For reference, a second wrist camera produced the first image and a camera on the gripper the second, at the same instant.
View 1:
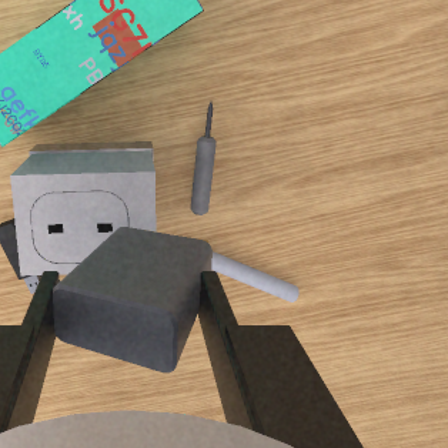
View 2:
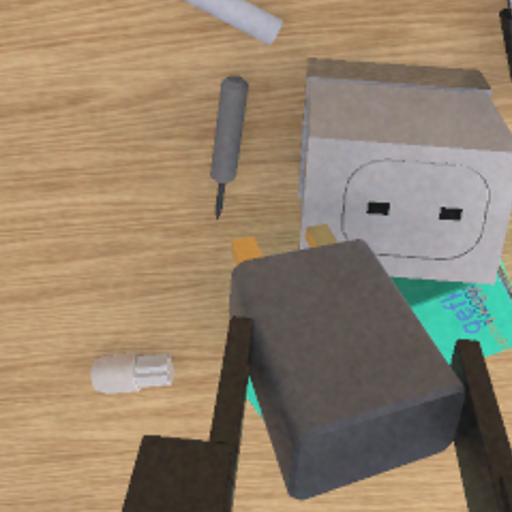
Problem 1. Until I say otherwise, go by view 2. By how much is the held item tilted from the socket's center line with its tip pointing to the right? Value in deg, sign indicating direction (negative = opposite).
-22.1

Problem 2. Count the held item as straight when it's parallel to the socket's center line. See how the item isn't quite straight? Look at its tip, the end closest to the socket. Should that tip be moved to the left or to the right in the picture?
Right

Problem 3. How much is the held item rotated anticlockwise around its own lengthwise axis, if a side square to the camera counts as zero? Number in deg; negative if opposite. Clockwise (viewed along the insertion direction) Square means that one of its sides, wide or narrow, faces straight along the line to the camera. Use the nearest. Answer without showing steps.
-25.2

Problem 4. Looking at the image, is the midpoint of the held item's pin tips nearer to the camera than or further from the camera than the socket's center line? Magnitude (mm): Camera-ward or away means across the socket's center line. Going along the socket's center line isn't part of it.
nearer, 5 mm

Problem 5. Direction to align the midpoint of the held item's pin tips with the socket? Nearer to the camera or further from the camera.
further

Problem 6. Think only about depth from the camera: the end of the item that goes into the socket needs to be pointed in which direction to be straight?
Away from the camera

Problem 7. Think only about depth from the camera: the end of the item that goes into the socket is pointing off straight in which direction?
Toward the camera
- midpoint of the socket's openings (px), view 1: [80, 228]
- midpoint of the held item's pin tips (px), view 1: [174, 238]
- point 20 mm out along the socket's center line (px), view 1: [74, 249]
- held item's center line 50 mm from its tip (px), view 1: [126, 306]
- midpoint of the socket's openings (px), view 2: [414, 211]
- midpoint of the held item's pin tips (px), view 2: [279, 236]
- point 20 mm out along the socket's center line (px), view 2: [425, 257]
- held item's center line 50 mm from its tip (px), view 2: [356, 393]
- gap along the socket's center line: 15 mm
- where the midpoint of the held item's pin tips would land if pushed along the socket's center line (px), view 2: [282, 203]
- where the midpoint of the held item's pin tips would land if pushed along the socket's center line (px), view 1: [170, 224]

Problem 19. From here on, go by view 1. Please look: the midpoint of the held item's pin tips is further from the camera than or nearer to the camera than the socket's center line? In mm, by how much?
nearer, 3 mm

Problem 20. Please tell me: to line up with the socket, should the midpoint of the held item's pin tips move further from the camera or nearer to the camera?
further
